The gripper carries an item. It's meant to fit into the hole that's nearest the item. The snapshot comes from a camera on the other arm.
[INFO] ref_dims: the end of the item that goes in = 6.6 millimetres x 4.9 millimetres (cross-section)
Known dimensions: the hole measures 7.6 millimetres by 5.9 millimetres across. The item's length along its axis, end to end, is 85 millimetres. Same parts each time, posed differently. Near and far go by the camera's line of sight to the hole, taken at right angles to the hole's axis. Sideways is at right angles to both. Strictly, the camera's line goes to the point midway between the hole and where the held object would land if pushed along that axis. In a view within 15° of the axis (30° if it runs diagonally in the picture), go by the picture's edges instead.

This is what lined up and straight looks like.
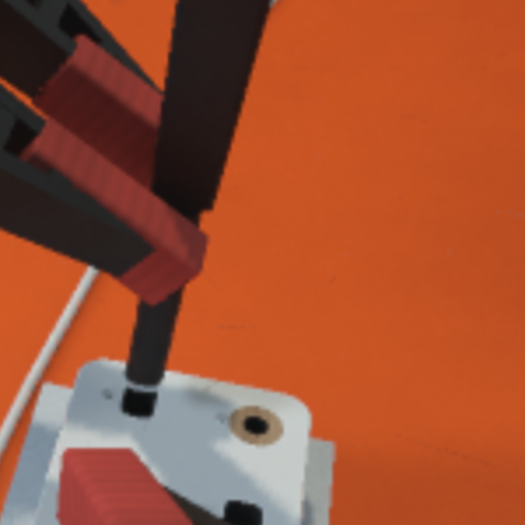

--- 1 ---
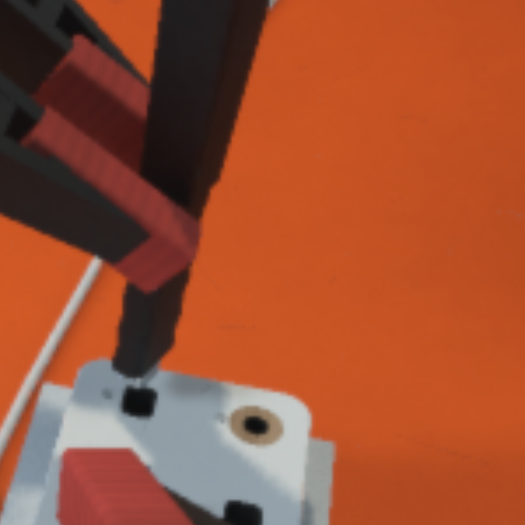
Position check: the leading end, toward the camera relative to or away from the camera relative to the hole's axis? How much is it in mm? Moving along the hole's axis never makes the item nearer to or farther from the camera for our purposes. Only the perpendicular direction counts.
Away, 2.1 mm

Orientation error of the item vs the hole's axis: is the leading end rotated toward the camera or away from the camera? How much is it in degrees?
Toward, 2 degrees
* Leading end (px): [138, 374]

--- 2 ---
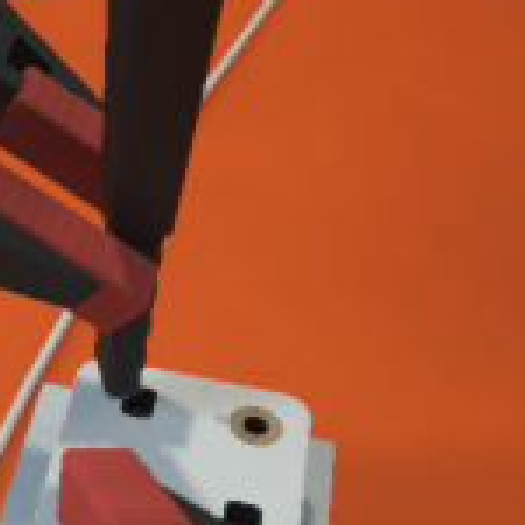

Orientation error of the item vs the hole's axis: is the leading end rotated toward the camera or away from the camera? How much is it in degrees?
Away, 5 degrees
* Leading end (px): [115, 385]

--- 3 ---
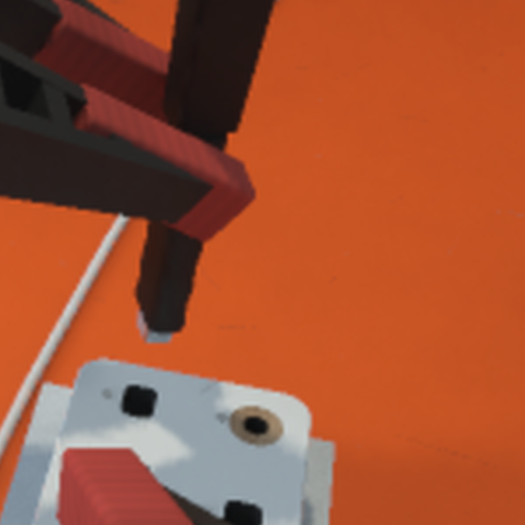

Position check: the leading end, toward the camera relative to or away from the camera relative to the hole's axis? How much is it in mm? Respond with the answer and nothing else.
Away, 6.3 mm

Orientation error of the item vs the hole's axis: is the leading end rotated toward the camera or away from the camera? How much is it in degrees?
Toward, 5 degrees
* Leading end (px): [153, 331]
